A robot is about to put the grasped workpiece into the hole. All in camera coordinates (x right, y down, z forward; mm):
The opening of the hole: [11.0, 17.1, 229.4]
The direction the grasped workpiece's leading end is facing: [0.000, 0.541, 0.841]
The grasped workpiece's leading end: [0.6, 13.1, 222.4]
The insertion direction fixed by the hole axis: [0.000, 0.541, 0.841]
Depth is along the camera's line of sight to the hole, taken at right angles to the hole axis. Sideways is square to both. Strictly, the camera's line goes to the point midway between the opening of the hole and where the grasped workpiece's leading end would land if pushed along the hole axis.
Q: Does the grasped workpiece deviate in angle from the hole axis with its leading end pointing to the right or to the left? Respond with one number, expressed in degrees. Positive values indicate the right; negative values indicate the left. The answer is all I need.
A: 0
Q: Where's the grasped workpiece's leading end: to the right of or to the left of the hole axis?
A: Left
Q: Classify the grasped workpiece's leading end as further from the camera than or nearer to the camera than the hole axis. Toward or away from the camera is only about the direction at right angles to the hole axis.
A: Nearer
